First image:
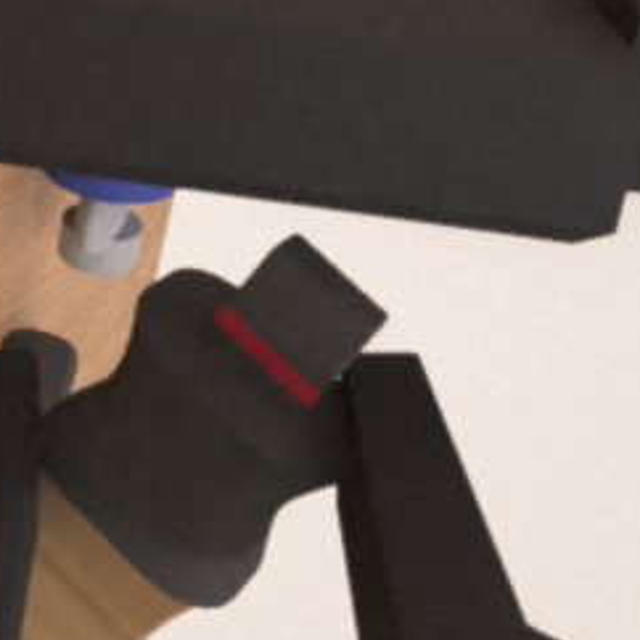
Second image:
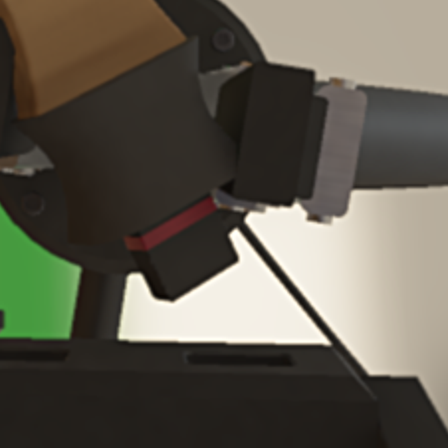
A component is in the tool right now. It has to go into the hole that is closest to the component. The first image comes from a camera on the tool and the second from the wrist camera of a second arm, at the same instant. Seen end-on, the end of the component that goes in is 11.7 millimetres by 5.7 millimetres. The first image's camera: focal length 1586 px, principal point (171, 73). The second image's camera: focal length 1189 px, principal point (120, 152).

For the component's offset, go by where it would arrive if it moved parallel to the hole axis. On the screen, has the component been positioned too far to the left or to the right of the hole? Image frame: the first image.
It has been positioned too far to the left.

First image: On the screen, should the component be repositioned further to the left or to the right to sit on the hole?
It should be repositioned further to the right.

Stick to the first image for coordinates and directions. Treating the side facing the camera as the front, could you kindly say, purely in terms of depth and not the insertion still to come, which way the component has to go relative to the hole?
Toward the back

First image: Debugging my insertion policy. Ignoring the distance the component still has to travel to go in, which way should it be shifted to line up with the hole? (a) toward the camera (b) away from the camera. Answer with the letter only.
b

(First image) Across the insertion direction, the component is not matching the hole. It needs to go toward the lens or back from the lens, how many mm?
Back from the lens, 5.6 mm.

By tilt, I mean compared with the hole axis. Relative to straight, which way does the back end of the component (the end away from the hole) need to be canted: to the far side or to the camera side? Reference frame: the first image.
Camera side

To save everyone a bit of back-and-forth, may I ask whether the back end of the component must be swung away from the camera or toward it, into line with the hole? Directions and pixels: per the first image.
Toward

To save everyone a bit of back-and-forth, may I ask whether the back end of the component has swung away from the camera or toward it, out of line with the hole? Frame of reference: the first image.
Away

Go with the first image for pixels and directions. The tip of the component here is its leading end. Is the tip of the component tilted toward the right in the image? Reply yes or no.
yes

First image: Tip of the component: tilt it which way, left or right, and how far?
27° to the left

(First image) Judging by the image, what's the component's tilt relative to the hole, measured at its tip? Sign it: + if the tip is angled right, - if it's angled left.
27°
